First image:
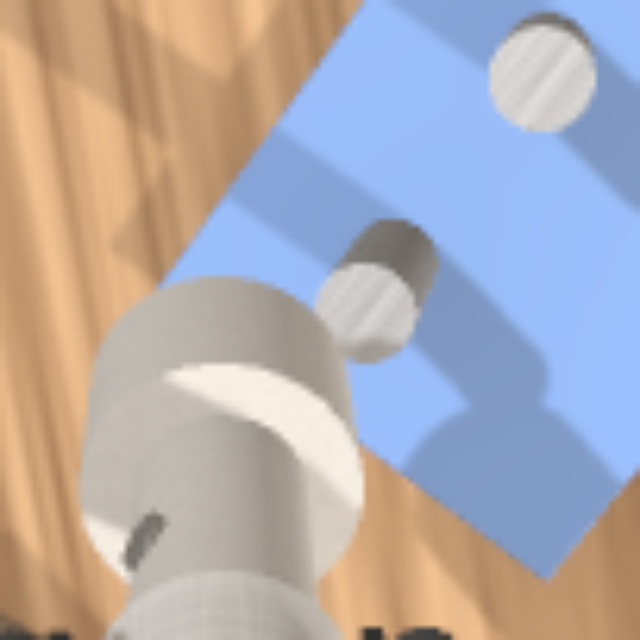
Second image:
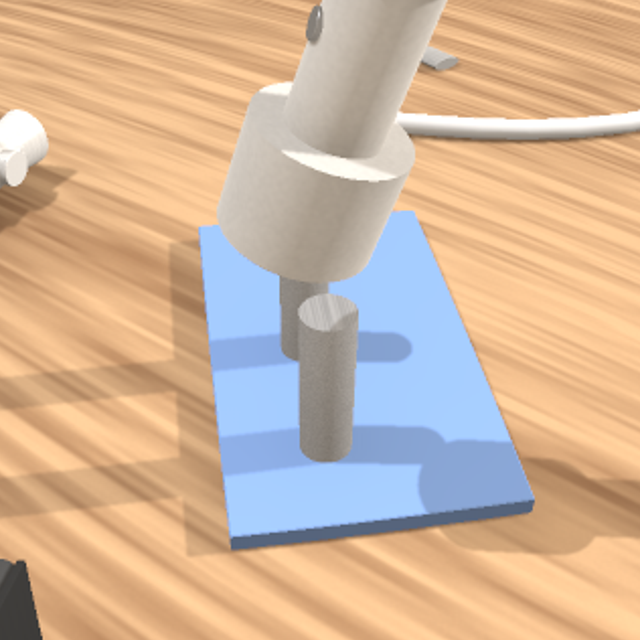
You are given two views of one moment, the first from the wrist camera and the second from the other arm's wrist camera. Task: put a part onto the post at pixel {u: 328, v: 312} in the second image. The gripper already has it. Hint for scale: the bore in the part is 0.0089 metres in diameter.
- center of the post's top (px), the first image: [364, 313]
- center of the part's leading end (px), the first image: [219, 392]
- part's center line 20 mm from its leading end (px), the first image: [221, 528]
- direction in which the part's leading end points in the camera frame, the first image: [0.01, -0.39, 0.92]
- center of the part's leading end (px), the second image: [294, 229]
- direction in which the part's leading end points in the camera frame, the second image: [-0.31, 0.65, 0.70]
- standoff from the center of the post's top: 19.5 mm
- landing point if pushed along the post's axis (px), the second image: [295, 350]
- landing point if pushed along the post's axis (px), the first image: [258, 341]
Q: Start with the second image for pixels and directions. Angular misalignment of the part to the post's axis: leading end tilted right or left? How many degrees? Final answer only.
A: 17° left
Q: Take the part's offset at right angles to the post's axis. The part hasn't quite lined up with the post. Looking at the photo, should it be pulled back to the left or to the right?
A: It should be pulled back to the right.
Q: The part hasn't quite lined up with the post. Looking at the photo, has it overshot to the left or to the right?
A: It has overshot to the left.
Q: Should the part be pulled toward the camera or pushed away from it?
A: pushed
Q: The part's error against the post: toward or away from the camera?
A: Toward
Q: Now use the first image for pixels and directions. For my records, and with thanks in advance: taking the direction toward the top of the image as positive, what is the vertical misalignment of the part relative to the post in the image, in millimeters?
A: -2.8 mm
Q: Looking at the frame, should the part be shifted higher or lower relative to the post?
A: Higher
